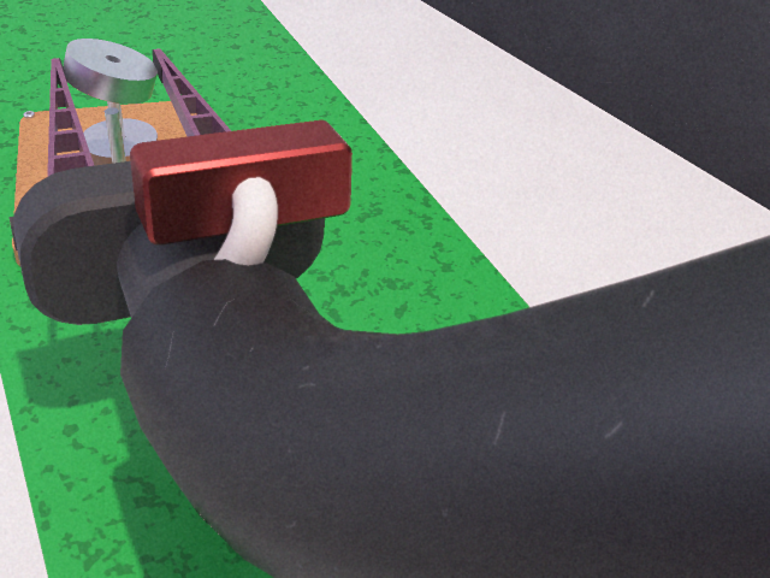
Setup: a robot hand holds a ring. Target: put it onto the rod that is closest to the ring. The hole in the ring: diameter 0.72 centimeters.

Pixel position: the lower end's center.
(107, 83)

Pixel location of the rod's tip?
(111, 111)

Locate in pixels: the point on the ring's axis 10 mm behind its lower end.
(111, 63)

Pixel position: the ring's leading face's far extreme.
(104, 64)

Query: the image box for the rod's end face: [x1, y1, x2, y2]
[104, 107, 118, 114]

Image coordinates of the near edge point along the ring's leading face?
(111, 102)

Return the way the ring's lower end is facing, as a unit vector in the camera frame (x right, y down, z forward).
[-0.35, 0.80, 0.48]

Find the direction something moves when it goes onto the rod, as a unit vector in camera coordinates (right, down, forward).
[-0.05, 0.77, 0.64]

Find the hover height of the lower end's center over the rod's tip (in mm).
15.1

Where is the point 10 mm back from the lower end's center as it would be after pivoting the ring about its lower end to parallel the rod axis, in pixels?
(104, 63)

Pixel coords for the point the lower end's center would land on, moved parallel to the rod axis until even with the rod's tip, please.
(111, 111)

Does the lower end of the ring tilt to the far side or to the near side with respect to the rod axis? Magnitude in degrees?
3 degrees to the near side

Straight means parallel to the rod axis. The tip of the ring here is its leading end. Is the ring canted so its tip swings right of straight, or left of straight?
Left

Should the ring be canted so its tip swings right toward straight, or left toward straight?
Right

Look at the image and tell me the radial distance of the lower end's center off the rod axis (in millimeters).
0.2
